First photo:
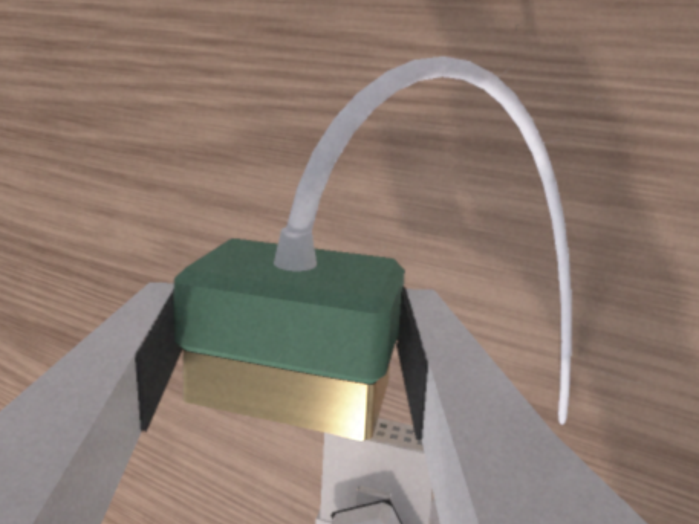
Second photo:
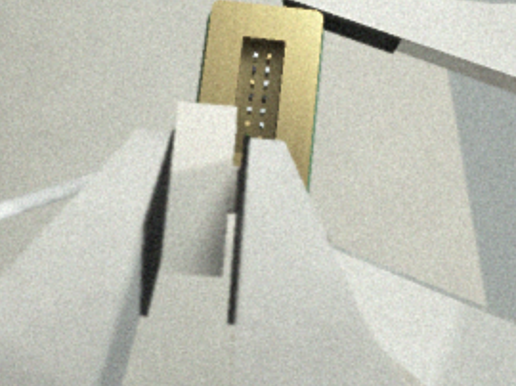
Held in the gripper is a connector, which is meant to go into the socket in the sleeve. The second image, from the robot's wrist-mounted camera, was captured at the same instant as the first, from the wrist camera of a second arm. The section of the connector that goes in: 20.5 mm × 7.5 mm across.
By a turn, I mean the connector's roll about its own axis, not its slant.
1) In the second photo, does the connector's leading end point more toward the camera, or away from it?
Away

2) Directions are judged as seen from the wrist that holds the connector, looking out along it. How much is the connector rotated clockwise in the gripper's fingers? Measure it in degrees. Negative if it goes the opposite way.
0
